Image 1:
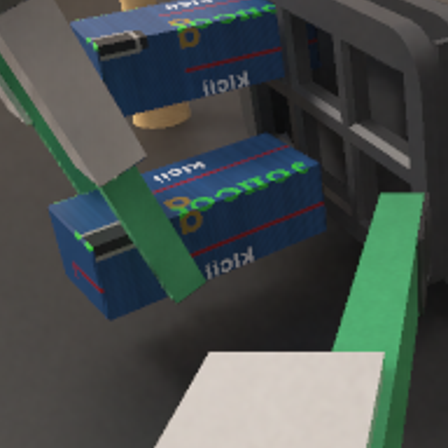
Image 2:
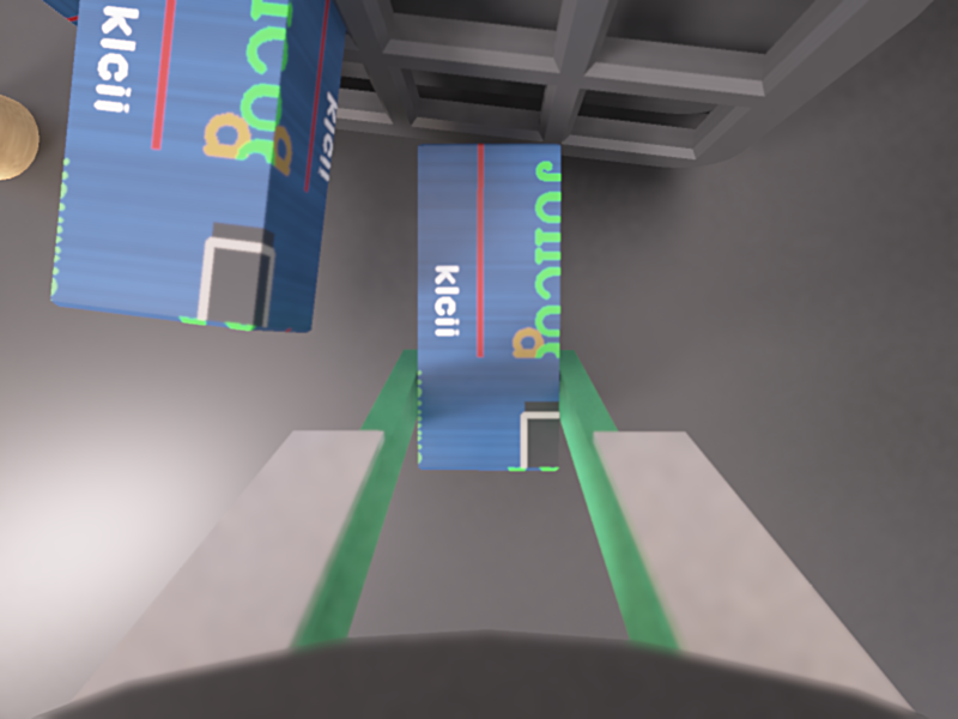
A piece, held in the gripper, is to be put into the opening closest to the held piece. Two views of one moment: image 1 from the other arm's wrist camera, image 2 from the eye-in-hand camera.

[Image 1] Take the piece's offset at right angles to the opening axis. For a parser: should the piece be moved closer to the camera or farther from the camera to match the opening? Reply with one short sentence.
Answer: It should be moved farther from the camera.
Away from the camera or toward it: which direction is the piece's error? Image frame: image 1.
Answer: Toward the camera.
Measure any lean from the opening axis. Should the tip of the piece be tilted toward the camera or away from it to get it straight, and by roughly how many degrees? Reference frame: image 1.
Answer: Toward the camera, 6°
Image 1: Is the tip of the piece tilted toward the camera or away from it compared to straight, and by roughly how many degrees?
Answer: Away from the camera, 6°
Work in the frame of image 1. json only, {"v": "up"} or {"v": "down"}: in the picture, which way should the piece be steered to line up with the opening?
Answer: {"v": "up"}
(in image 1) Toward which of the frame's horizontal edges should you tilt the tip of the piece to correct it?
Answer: Toward the bottom edge
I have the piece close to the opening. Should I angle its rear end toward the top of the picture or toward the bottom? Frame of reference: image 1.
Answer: Top
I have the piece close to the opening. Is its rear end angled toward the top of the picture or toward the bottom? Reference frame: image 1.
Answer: Bottom
